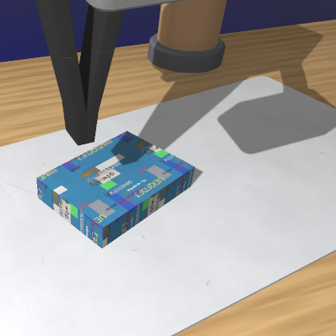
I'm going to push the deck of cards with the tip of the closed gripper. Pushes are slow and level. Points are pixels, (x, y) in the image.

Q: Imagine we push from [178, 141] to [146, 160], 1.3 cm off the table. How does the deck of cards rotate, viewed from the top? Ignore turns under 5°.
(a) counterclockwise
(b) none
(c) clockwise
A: b
